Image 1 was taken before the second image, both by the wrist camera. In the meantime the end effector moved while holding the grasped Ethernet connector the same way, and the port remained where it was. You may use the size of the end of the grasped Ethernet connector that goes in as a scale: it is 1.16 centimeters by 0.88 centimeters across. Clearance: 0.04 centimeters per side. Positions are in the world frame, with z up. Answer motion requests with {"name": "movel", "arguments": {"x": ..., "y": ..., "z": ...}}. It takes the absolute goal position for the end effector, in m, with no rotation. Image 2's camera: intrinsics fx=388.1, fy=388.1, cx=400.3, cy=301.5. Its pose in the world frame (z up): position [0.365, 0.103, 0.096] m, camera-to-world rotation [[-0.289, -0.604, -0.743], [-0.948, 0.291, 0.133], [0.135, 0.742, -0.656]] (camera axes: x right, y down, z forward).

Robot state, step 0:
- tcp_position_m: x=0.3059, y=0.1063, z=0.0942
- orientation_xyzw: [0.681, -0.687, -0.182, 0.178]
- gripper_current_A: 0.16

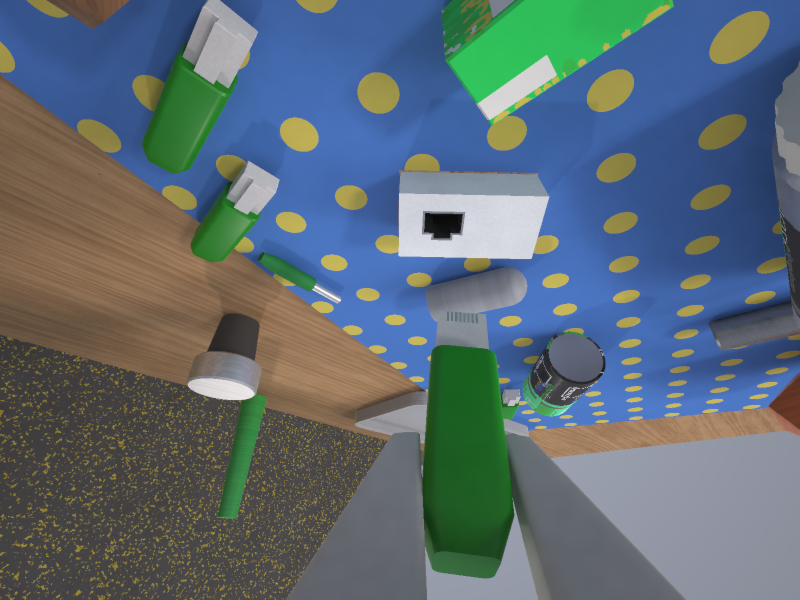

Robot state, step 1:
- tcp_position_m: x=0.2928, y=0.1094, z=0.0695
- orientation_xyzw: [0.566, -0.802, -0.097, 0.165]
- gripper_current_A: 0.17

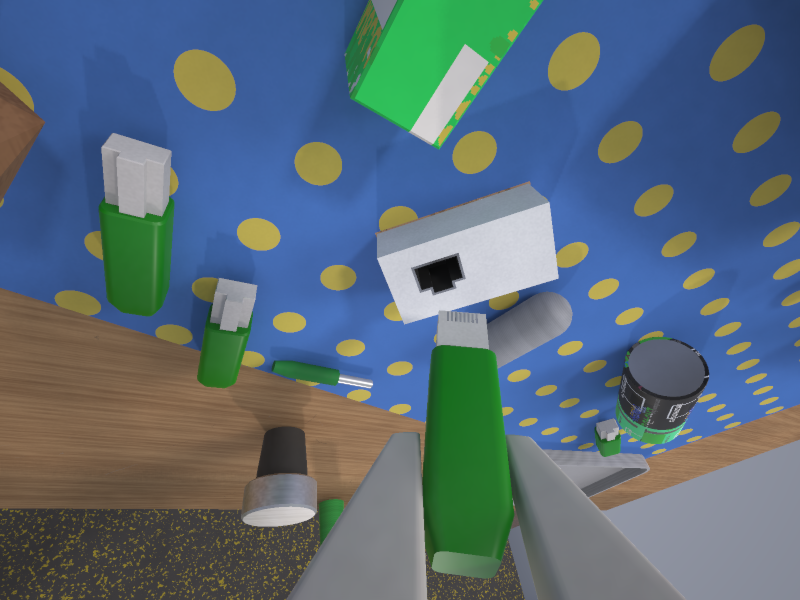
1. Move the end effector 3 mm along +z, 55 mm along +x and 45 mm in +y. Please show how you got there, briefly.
Now at x=0.2928, y=0.1094, z=0.0695
Move by x=0.0550, y=0.0450, z=0.0030
x: 0.2928 + 0.0550 = 0.3478
y: 0.1094 + 0.0450 = 0.1544
z: 0.0695 + 0.0030 = 0.0725
Answer: {"name": "movel", "arguments": {"x": 0.3478, "y": 0.1544, "z": 0.0725}}
